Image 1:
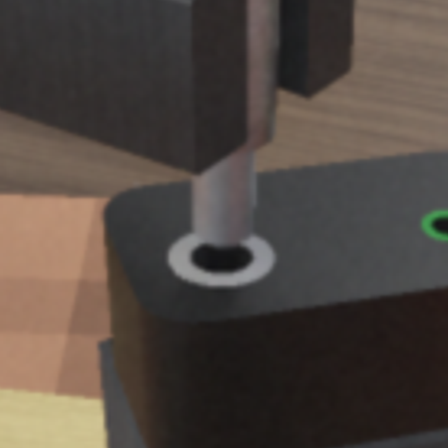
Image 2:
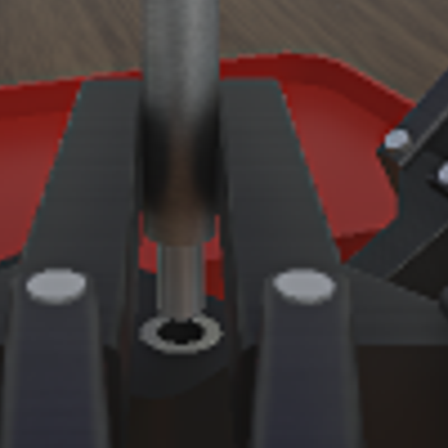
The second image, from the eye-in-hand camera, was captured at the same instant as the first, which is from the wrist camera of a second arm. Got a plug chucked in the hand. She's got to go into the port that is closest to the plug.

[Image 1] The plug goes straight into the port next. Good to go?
Yes. It's lined up and straight, so guide it straight in.
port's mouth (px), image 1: x=221, y=257
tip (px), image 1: x=223, y=236
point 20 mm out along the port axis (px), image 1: x=217, y=53
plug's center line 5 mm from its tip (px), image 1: x=223, y=188
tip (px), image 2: x=180, y=315
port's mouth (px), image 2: x=181, y=332
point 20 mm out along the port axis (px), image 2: x=181, y=179
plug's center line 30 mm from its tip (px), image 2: x=180, y=79
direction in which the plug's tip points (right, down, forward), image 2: [0.00, 0.98, 0.20]
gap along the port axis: 2 mm
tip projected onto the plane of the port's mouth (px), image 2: x=180, y=331
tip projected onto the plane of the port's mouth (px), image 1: x=223, y=257
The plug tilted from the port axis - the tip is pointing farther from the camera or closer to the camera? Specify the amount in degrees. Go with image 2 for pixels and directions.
closer, 1 deg
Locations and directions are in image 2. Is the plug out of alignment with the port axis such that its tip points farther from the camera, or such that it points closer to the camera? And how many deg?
closer, 1 deg
